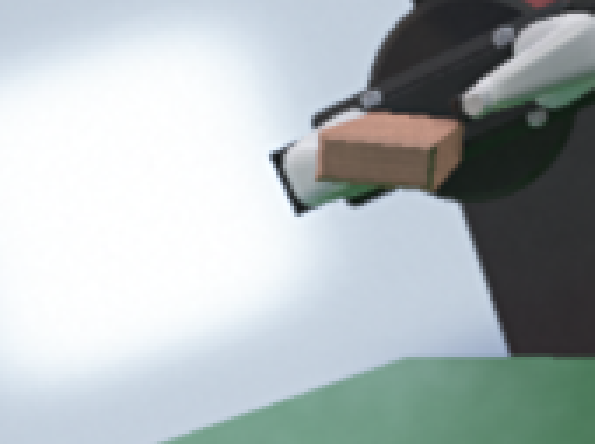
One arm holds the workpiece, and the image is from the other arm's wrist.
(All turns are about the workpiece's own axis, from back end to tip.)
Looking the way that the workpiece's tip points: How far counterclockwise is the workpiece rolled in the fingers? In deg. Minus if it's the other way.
+29
